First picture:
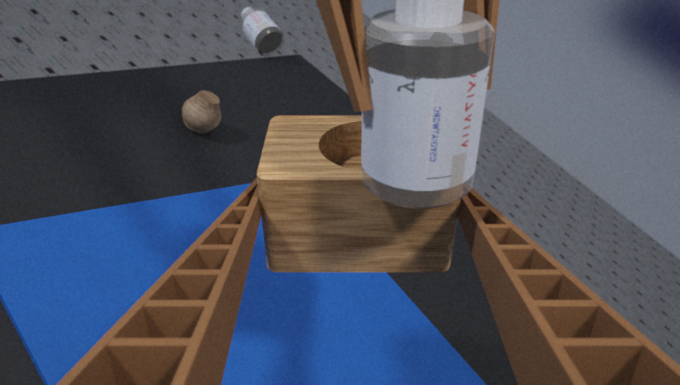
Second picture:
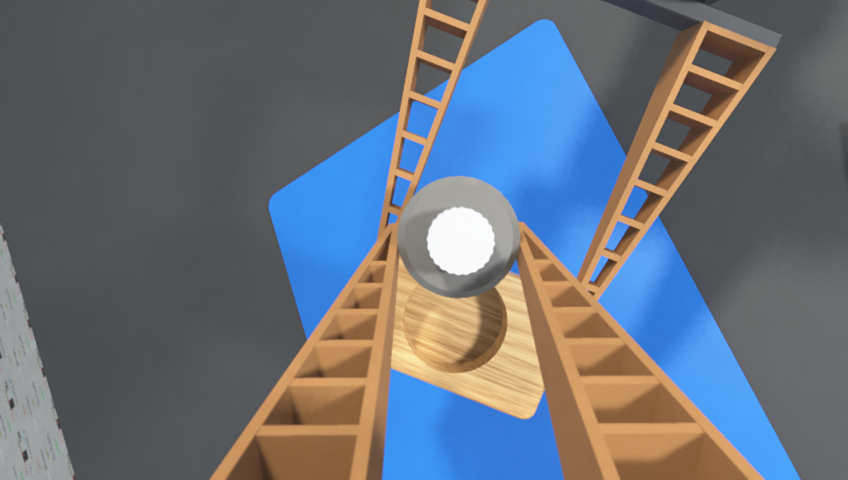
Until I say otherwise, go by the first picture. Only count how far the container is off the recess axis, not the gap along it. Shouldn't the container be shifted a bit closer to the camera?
No
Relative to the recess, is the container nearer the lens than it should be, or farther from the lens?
Nearer
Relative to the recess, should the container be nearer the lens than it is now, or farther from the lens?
Farther
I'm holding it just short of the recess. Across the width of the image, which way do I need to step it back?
To the left.
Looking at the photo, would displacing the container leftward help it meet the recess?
Yes
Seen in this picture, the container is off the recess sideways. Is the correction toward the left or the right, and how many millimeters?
Toward the left, 15.1 mm
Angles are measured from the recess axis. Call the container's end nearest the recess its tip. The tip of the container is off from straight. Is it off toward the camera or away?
toward
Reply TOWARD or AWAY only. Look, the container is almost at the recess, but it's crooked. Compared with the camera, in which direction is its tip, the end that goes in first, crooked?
TOWARD
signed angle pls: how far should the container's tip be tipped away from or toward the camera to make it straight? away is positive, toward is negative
+2°
